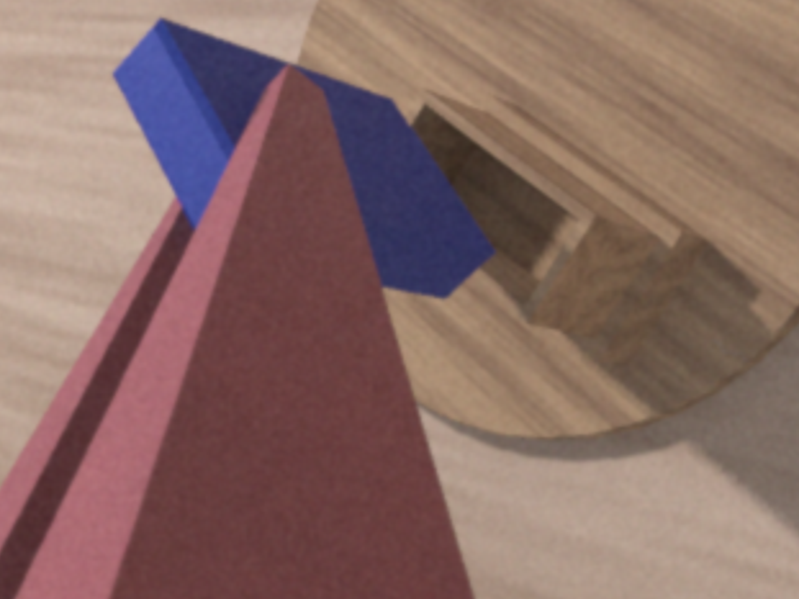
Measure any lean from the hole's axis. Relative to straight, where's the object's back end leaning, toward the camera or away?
It's leaning toward the camera.

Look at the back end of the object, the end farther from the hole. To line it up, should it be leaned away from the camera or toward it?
Away

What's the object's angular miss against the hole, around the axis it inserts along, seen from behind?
16 degrees clockwise

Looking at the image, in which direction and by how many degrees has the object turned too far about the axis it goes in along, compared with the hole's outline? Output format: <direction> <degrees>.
clockwise 16

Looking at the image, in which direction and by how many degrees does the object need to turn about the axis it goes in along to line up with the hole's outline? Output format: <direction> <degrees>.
counterclockwise 16

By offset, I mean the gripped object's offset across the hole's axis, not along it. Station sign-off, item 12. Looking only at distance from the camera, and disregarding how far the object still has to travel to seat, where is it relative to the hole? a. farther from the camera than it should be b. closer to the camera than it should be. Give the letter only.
b

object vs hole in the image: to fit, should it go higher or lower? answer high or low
high

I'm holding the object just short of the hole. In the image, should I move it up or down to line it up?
up
